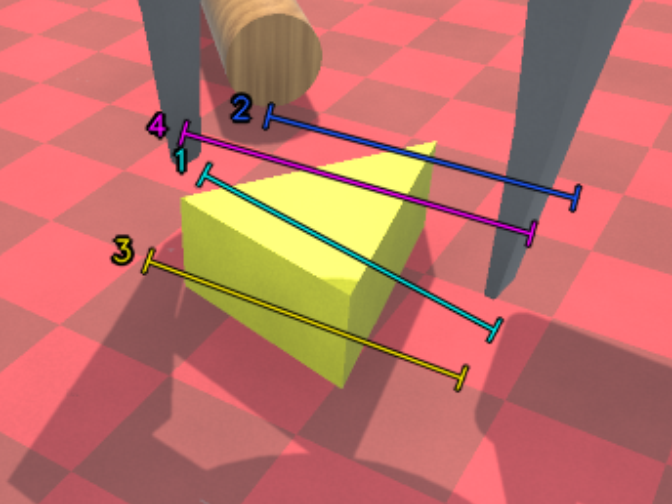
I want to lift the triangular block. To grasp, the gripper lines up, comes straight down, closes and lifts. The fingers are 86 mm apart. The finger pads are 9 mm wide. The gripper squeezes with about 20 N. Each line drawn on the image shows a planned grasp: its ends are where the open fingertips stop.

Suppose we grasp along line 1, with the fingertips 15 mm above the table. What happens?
It's held firmly, and lifts cleanly.
